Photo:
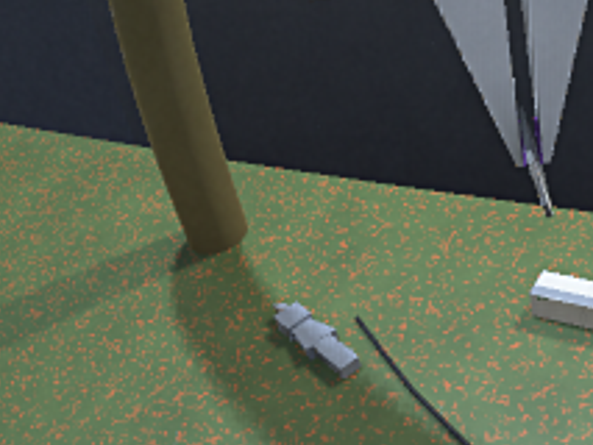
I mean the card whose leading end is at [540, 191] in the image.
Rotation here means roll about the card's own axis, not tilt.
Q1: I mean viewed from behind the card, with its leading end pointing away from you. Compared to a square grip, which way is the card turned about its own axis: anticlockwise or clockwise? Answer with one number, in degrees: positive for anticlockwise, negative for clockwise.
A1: -10.3
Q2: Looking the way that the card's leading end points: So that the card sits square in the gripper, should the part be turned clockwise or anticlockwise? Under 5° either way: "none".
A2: anticlockwise
